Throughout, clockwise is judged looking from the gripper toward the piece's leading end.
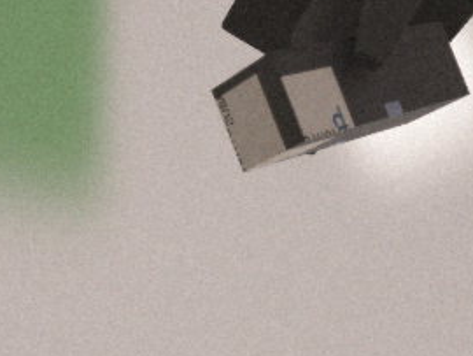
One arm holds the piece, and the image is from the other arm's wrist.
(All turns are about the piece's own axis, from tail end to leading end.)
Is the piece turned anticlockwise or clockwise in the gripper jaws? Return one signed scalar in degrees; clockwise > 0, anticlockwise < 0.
-22
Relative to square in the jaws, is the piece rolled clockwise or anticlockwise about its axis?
anticlockwise
